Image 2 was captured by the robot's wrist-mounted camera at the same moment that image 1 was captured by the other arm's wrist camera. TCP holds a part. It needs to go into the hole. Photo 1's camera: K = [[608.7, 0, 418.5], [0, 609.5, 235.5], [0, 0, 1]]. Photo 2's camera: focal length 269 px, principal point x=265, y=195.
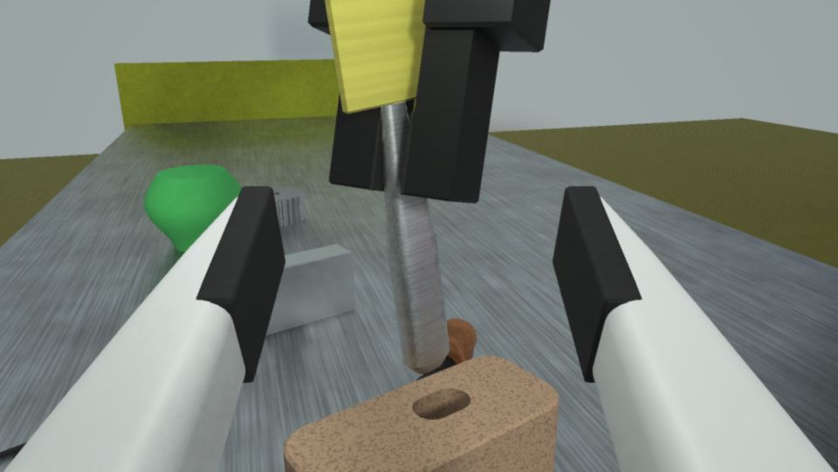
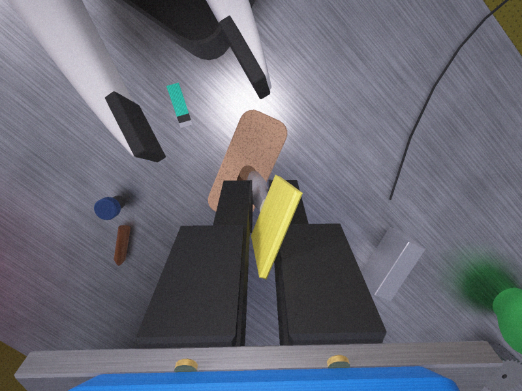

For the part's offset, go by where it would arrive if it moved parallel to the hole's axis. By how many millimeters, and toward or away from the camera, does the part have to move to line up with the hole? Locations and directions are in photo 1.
2 mm toward the camera.

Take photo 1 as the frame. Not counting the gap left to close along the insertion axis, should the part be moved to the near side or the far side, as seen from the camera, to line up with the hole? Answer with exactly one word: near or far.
near

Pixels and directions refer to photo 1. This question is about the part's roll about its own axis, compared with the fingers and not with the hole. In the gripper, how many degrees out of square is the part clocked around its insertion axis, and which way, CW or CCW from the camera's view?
22.2° CW

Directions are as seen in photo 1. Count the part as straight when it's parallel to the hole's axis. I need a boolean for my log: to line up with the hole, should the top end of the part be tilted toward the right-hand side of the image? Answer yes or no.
yes

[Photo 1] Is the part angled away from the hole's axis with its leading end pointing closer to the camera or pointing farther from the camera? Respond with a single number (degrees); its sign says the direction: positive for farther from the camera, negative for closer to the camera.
1.1

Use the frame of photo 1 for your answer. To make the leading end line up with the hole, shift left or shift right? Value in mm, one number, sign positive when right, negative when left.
4

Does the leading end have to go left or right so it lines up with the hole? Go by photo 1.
right
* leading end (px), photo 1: x=428, y=366
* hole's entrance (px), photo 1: x=441, y=403
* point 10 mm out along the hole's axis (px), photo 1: x=441, y=375
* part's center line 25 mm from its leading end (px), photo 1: x=418, y=294
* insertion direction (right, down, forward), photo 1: [0.01, 0.95, 0.32]
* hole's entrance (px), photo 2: x=246, y=177
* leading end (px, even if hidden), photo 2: x=252, y=180
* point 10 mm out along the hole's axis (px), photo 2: x=245, y=180
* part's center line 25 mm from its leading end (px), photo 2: x=254, y=186
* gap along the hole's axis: 12 mm
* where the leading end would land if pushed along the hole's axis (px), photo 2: x=252, y=177
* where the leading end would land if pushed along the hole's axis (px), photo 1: x=428, y=399

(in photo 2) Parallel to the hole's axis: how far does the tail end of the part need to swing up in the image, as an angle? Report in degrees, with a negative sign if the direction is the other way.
-4.1

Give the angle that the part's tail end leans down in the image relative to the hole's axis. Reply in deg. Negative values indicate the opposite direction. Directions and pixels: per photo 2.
-4.1
